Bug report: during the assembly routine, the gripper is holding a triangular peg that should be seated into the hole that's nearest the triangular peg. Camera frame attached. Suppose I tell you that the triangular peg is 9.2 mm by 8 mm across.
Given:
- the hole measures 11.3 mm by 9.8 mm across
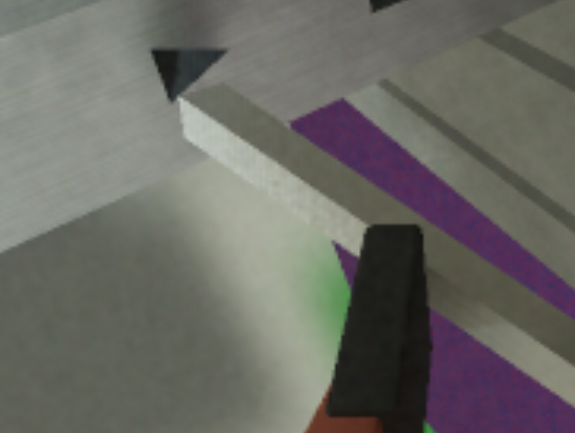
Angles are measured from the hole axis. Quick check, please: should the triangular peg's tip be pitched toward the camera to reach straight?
No
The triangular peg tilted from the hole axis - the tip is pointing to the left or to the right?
left
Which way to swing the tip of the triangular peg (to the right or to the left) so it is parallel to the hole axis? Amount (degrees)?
right, 21 degrees
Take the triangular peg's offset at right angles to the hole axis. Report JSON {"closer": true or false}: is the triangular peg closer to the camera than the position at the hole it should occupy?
{"closer": false}
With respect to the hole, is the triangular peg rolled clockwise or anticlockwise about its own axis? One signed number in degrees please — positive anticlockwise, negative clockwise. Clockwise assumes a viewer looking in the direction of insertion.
-5
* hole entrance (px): (184, 67)
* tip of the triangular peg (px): (196, 105)
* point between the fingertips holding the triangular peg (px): (517, 288)
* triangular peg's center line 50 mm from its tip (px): (502, 314)
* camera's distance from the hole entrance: 12.7 cm
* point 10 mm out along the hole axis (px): (217, 119)
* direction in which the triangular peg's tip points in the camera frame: [-0.83, -0.55, 0.13]
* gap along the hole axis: 4 mm
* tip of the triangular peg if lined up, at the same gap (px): (195, 85)
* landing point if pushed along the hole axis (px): (184, 87)
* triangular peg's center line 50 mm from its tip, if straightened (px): (386, 407)
